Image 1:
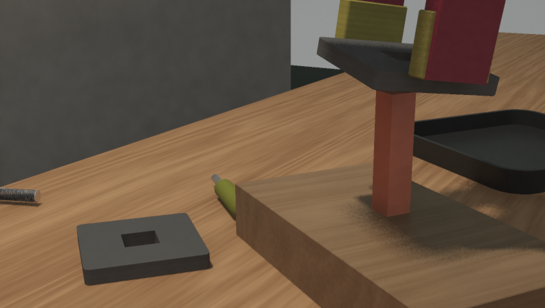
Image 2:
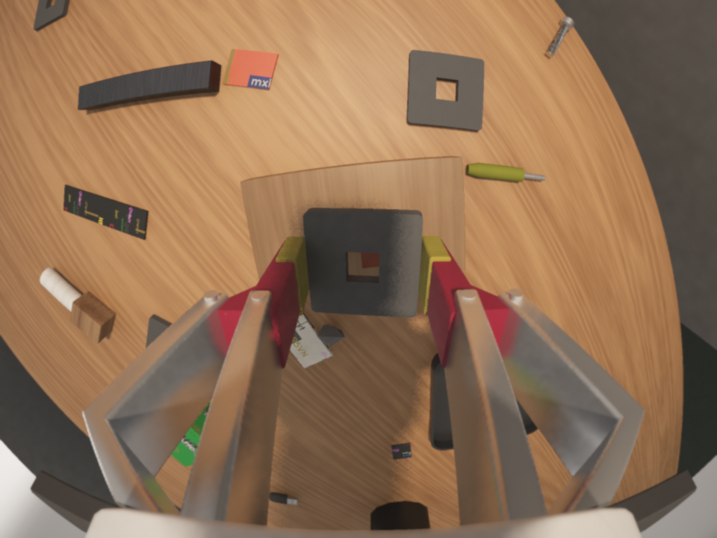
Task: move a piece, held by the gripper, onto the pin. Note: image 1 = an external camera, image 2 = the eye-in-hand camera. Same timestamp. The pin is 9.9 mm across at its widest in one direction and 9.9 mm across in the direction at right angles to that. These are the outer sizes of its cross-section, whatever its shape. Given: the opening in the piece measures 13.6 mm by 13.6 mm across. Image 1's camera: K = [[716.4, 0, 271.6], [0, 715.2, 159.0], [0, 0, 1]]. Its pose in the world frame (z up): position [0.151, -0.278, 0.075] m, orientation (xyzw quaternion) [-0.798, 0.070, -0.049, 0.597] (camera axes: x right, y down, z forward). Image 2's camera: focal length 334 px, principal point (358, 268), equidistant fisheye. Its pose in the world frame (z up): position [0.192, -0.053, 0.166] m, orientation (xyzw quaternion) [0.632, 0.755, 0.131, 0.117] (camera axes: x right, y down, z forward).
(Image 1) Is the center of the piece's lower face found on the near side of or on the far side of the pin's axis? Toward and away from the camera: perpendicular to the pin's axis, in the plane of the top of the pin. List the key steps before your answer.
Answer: Image 1: leading end at (401, 74), pin at (395, 90)
Image 2: leading end at (364, 261), pin at (372, 256)
Let g be the gap along the axis, d the offset away from image 1's camera, and s the offset to the right in image 1
s ≈ 1.8 mm
In image 1 it looks 5.9 mm out along the axis: 0.98 g + 0.19 d = 5.9
In image 2 it looks -3.7 mm across the axis (right is positive): 0.81 d - 0.58 s = -3.7
Solving: g = 6.7 mm, d = -3.3 mm
=> near side

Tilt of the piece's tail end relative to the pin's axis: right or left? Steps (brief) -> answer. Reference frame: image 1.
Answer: Leading end at (401, 74)
10 mm back along its center line: (407, 45)
If it were straight, that would be at (403, 44)
The difference has a component of 4.8 px right
At about 2.99 px/mm, that's 4.8 / 2.99 = 1.6 mm
Its tail end leans asin(1.6 / 10) = 9° that way, so its leading end points left
=> right

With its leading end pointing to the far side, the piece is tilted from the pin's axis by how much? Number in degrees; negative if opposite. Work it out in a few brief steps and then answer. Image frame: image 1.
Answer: If it were straight, the piece would be seen about 80° from end-on
It's seen about 78° from end-on
Its tail end leans 80 - 78 = 2° to the near side, so its leading end points to the far side
=> 2

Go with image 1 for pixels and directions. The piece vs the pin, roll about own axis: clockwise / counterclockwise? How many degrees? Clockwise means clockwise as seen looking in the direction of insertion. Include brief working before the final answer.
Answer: Across its leading end, its midline runs from (341, 70) to (457, 77)
Matched to the pin, that would run from (345, 72) to (454, 75)
So it's rolled about 6° clockwise
=> clockwise, 6°

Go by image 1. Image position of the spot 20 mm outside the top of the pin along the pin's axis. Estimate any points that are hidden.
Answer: (398, 33)

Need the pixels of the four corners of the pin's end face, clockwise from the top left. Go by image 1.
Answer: (376, 89), (399, 87), (416, 92), (392, 94)

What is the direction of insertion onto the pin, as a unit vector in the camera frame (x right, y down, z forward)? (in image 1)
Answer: [0.01, 0.96, 0.28]

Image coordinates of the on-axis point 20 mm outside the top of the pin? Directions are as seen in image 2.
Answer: (374, 273)

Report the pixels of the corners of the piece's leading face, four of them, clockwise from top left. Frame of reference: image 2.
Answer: (306, 207), (422, 210), (415, 309), (314, 304)

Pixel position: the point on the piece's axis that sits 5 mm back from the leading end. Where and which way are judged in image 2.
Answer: (362, 266)

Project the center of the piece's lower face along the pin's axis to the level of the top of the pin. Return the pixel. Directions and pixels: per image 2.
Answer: (364, 256)

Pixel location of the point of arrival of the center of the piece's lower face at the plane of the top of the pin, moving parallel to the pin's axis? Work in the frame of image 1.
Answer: (400, 92)

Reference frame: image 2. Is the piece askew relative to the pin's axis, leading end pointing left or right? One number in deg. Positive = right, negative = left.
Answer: 7

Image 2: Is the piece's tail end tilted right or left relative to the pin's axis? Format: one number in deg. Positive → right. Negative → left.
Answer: -7

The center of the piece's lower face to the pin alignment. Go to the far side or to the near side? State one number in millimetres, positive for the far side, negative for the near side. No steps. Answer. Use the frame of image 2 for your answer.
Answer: 0.3

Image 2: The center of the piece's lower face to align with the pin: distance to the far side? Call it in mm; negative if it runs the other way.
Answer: 0.3
